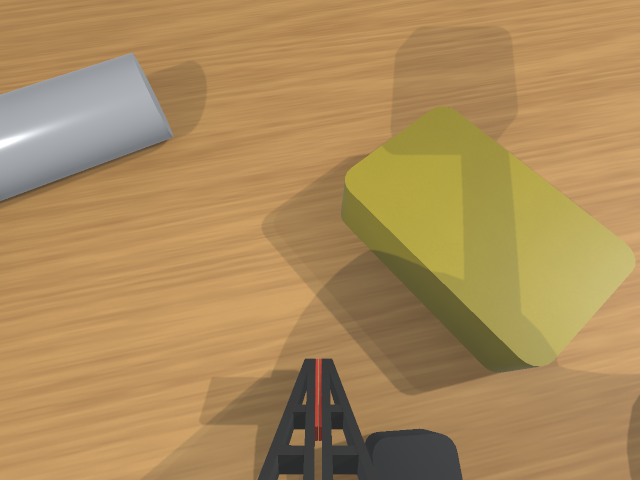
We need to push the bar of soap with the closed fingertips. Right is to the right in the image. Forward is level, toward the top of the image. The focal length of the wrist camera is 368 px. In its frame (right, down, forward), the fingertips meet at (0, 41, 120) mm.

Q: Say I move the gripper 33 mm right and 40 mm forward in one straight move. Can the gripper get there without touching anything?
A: No.
